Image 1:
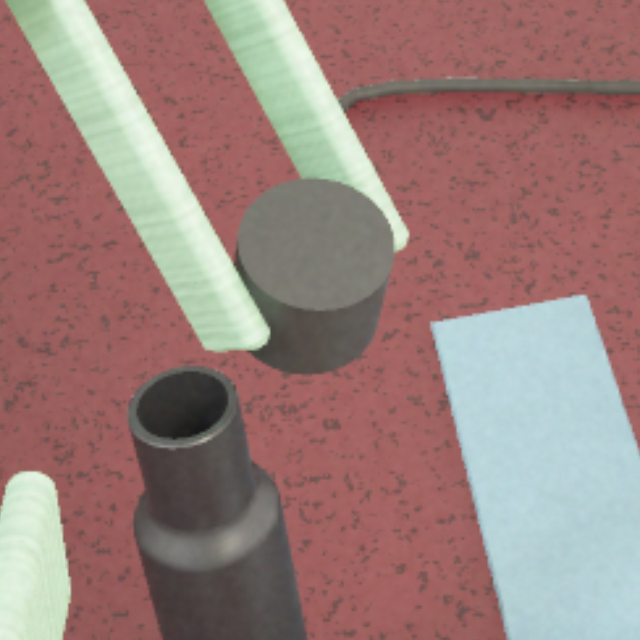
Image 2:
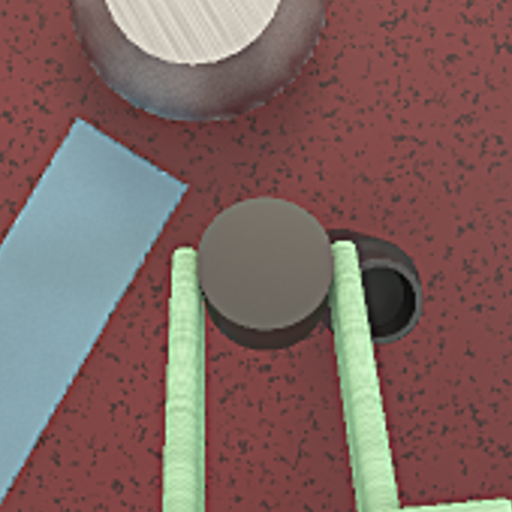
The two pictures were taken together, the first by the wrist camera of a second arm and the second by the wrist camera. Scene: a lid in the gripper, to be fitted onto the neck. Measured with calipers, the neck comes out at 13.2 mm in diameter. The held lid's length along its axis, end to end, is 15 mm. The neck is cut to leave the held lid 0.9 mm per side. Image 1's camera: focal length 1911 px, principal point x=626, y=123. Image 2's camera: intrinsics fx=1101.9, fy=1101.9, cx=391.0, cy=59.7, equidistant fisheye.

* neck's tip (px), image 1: x=182, y=404
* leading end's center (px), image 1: x=304, y=310
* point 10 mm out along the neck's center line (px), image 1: x=169, y=345
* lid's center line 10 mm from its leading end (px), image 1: x=312, y=266
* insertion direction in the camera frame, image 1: [0.01, 0.77, 0.63]
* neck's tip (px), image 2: x=380, y=301
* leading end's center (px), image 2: x=266, y=290
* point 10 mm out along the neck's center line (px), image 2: x=388, y=308
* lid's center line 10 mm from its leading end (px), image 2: x=265, y=272
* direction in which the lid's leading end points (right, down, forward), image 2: [-0.10, 0.44, 0.89]
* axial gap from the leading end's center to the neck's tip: 5.0 mm
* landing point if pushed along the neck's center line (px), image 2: x=265, y=287
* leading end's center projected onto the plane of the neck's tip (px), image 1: x=309, y=339

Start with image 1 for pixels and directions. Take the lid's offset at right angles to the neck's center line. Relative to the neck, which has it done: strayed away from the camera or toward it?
away

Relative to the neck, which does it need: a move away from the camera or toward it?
toward

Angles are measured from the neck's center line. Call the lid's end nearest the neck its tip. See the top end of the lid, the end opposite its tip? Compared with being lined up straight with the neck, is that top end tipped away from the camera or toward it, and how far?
Toward the camera, 16.3 degrees.

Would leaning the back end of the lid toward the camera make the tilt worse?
Yes

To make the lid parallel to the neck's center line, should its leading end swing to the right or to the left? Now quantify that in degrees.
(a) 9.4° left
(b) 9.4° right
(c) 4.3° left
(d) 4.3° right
b

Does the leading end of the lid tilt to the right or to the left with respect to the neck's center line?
left

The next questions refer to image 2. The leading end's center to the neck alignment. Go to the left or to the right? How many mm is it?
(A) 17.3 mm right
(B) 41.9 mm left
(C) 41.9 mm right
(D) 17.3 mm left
A

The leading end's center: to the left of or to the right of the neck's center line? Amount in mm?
17.3 mm left
